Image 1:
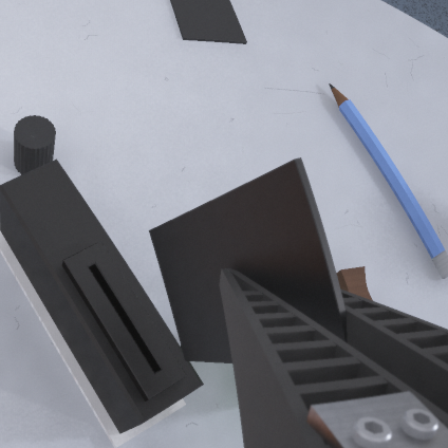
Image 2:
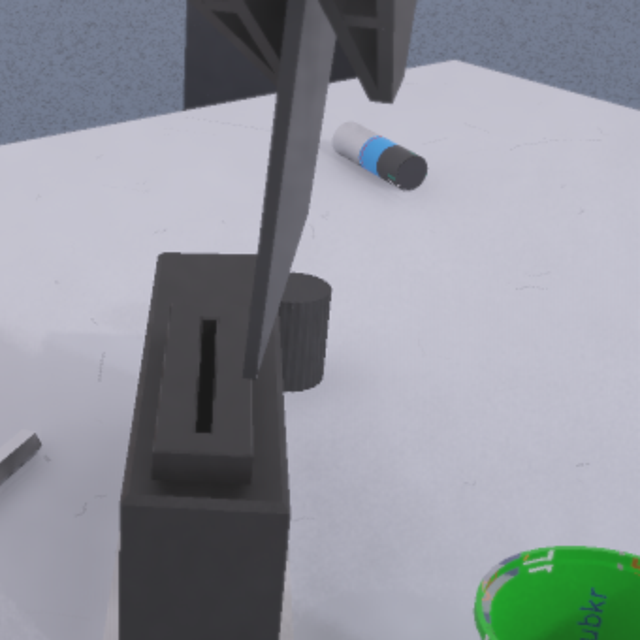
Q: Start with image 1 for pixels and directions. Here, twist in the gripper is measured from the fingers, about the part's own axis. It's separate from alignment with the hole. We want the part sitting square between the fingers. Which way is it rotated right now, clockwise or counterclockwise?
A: Right now it's rotated counterclockwise, by 16°.
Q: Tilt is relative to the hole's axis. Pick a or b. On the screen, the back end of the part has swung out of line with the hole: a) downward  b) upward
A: a
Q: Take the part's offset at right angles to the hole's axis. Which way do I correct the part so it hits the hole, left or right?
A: left
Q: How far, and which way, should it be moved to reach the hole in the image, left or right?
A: 13 mm left
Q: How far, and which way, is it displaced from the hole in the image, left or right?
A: 13 mm right
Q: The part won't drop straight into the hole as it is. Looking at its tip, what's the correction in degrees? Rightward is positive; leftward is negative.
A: +10°
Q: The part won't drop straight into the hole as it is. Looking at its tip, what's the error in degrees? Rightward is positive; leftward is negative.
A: -10°
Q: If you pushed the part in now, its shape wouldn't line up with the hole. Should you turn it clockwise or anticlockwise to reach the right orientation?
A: Turn it anticlockwise.
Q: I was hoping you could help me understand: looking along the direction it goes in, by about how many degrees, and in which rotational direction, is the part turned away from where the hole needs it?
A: 12° clockwise
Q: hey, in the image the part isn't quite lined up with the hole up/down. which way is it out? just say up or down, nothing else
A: up
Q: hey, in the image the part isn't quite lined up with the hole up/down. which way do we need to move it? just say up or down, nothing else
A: down
